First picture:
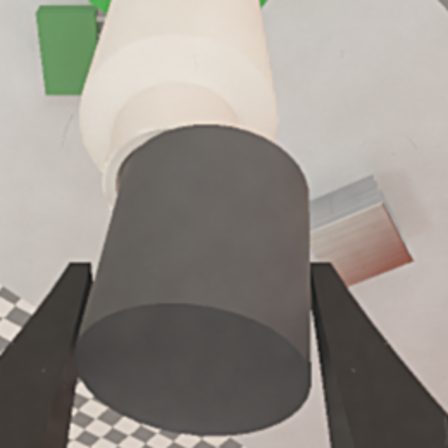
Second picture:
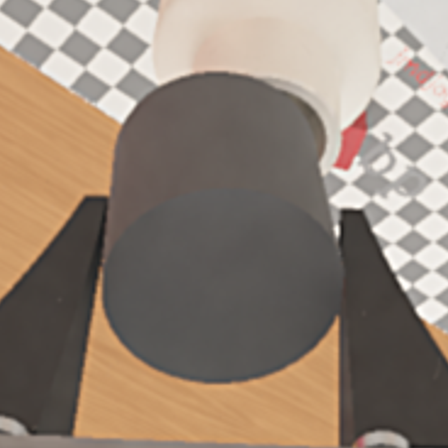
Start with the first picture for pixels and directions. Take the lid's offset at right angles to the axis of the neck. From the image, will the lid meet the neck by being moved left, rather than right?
Yes
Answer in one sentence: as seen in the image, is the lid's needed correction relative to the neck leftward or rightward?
Its needed correction is leftward.
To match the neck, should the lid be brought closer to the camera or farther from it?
Farther
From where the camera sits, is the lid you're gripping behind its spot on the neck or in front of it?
In front
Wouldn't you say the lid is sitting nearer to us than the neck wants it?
Yes
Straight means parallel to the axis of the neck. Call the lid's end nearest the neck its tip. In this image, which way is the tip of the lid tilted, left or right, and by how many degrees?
Right, 6 degrees
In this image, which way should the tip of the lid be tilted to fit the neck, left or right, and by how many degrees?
Left, 6 degrees
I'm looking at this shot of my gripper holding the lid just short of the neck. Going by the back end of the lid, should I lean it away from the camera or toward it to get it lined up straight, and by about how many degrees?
Toward the camera, 10°
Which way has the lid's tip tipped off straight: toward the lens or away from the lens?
Toward the lens, by 10°.
